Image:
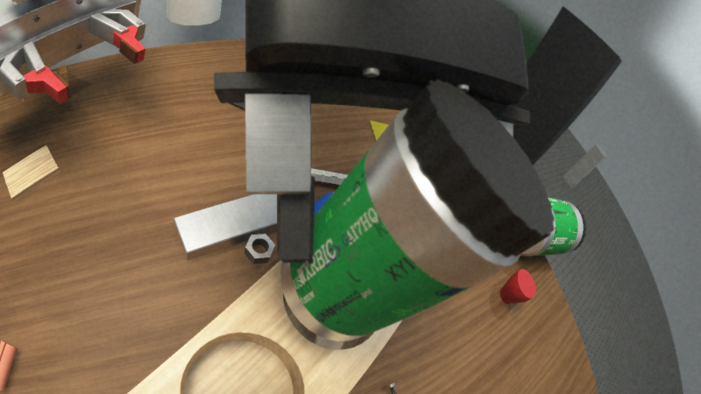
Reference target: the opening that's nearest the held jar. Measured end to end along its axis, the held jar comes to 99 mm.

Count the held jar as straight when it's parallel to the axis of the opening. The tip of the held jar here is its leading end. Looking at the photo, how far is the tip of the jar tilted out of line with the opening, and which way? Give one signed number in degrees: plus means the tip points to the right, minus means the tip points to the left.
-9°
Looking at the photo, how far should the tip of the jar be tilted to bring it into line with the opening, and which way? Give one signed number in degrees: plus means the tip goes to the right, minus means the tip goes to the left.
9°
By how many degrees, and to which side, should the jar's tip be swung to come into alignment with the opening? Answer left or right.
9 degrees, right
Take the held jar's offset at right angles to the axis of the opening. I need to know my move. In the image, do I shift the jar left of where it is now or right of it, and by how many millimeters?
Right of it, 8.2 mm
